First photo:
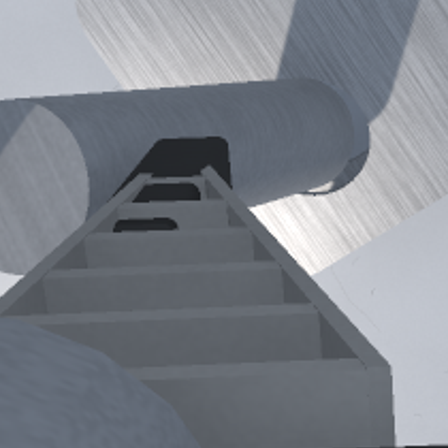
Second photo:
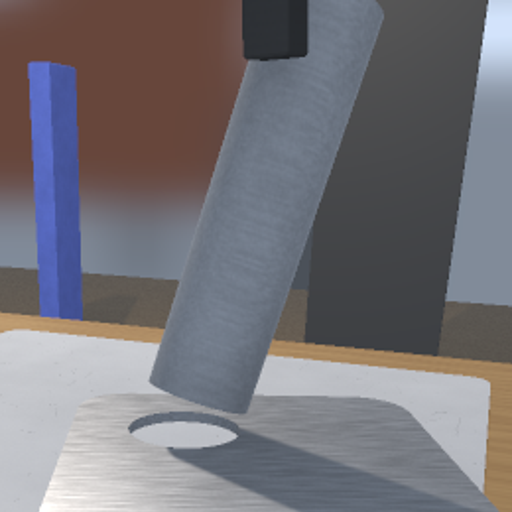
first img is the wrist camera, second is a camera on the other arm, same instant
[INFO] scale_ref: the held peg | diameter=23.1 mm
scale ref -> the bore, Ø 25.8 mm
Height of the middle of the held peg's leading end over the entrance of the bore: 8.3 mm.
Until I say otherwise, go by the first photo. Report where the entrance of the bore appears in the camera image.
[310, 138]
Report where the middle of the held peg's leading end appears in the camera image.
[302, 133]
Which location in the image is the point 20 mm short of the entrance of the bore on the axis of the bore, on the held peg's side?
[291, 166]
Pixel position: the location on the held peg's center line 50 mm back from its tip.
[162, 159]
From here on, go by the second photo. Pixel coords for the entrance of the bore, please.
[184, 428]
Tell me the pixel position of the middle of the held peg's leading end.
[197, 396]
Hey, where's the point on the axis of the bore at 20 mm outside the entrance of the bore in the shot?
[186, 342]
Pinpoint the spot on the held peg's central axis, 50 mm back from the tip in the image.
[272, 170]
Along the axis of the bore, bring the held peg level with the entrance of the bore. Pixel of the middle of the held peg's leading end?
[197, 431]
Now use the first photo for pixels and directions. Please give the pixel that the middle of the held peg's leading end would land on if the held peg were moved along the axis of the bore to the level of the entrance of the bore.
[310, 123]
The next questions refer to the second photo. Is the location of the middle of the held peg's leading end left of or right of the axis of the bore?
right
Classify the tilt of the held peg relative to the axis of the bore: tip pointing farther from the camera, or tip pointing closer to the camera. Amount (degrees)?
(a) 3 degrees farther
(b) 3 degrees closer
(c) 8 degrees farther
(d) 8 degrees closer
d
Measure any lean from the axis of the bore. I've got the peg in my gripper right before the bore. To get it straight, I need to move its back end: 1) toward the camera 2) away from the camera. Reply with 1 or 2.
1
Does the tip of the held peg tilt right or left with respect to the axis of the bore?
left
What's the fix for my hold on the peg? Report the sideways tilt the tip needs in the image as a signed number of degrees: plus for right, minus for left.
17°
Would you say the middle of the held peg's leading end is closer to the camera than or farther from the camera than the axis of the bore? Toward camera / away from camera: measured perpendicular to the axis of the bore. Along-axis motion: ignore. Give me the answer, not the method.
closer
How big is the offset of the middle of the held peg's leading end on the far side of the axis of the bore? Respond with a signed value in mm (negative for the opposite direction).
-2
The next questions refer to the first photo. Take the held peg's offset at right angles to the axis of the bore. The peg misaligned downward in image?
No
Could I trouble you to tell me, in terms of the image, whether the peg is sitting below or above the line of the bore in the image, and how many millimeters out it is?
Above, 3 mm
